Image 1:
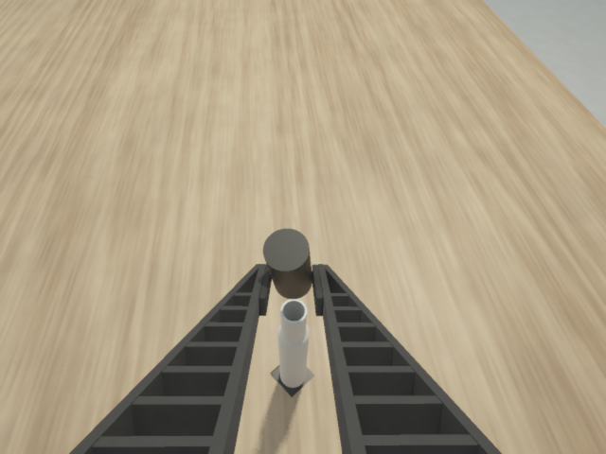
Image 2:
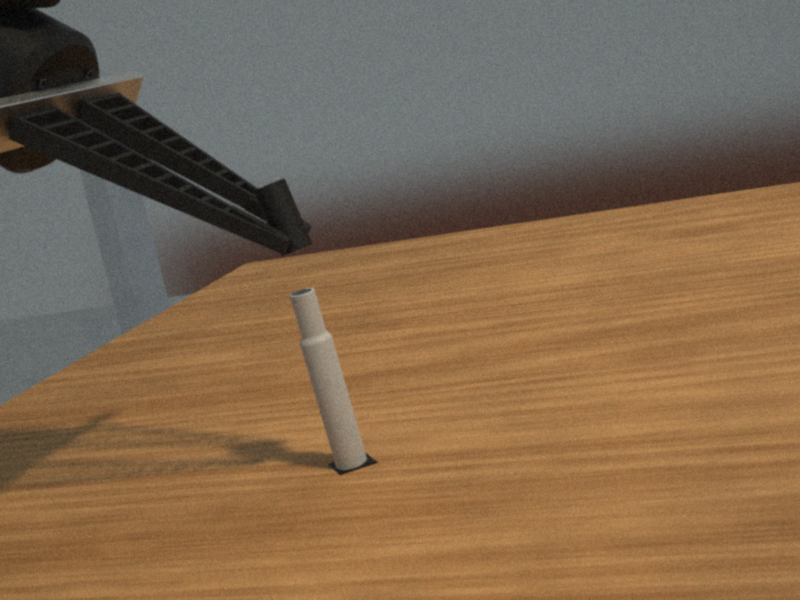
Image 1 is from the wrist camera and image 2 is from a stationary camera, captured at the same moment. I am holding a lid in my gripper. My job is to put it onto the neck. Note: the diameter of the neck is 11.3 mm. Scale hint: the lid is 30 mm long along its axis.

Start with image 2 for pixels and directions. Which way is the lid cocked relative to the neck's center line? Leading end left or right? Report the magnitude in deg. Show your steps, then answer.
Leading end at [297, 250]
30 mm back along its center line: [269, 185]
If it were straight, that would be at [277, 183]
The difference has a component of 8.9 px left
At about 2.34 px/mm, that's 8.9 / 2.34 = 3.8 mm
Its back end leans asin(3.8 / 30) = 7° that way, so its leading end points right
Answer: right, 7 degrees
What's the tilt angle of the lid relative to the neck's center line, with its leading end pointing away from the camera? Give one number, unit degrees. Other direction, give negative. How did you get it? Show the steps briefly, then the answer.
If it were straight, the lid would be seen about 80° from end-on
It's seen about 89° from end-on
Its back end leans 89 - 80 = 9° away from the camera, so its leading end points towards the camera
Answer: -9
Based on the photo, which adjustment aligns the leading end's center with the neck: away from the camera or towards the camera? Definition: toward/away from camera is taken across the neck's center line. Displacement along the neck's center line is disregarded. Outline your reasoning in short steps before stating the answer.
Image 2: leading end at [297, 250], neck at [301, 292]
Image 1: leading end at [293, 280], neck at [293, 310]
Let g be the gap along the axis, d the offset away from image 2's camera, and s the offset to the right in image 2
s ≈ 3.2 mm
In image 2 it looks 18.1 mm out along the axis: 0.98 g + 0.21 d = 18.1
In image 1 it looks -0.4 mm across the axis (right is positive): -0.88 d - 0.47 s = -0.4
Solving: g = 18.7 mm, d = -1.3 mm
Answer: away
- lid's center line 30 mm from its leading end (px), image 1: [286, 249]
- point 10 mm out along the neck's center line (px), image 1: [293, 299]
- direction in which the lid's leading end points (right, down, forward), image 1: [0.05, 0.45, 0.89]
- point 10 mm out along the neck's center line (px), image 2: [295, 270]
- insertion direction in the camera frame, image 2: [0.25, 0.94, 0.24]
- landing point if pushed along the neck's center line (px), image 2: [309, 290]
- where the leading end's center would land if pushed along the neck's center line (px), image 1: [293, 303]
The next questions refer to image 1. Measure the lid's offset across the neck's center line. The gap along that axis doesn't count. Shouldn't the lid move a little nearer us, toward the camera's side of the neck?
Yes
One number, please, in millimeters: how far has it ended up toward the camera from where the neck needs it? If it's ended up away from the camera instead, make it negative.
-3.4 mm
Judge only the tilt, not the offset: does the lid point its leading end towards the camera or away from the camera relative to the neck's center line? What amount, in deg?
away, 11 degrees
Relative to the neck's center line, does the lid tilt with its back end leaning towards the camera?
yes
